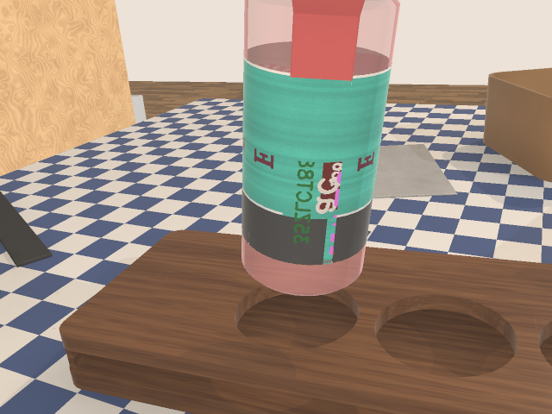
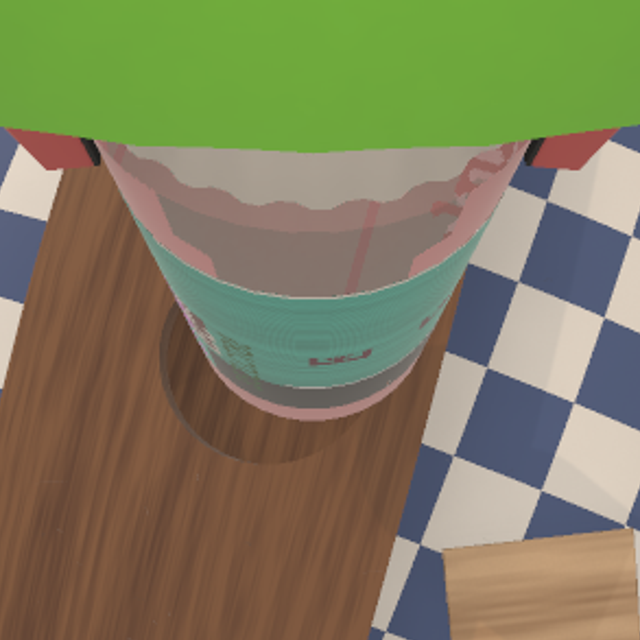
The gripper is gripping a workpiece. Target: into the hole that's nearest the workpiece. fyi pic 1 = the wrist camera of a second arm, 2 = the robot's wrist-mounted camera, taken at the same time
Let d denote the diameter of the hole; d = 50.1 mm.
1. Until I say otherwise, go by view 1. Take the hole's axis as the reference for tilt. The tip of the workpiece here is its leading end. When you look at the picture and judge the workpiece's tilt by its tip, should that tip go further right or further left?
The tip should go further right.
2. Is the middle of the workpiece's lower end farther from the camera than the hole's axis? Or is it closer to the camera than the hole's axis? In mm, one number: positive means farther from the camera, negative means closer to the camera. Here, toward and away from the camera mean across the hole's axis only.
-13.2
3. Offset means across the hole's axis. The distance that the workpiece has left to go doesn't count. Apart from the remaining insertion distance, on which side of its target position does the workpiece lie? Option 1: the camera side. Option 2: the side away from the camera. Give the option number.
1
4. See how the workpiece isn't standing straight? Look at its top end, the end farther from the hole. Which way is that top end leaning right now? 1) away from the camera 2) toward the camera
2
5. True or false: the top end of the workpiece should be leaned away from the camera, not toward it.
True
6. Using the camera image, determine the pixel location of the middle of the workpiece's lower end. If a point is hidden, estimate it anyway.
(301, 261)
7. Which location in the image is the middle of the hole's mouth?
(296, 310)
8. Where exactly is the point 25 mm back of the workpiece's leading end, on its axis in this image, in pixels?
(306, 200)
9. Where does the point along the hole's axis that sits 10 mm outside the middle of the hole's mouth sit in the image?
(294, 289)
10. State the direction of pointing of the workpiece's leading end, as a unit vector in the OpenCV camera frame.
[-0.04, 0.88, 0.48]
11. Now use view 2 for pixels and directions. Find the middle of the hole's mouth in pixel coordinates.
(267, 353)
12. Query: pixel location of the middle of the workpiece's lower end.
(312, 309)
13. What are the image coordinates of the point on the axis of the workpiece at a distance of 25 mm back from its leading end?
(312, 262)
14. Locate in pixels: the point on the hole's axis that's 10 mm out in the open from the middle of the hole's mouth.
(260, 346)
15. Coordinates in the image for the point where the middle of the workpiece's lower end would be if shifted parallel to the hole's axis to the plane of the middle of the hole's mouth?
(324, 333)
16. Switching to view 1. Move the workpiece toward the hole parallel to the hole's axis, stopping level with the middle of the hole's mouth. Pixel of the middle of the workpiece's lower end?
(305, 329)
